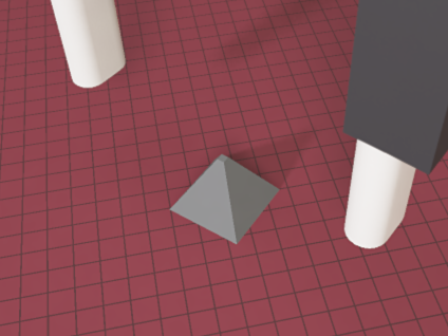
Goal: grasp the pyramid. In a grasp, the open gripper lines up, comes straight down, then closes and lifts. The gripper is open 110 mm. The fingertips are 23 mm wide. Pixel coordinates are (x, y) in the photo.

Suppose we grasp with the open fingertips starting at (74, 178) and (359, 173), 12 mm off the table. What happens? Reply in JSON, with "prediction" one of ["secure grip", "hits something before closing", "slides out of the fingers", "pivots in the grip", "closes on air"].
{"prediction": "slides out of the fingers"}
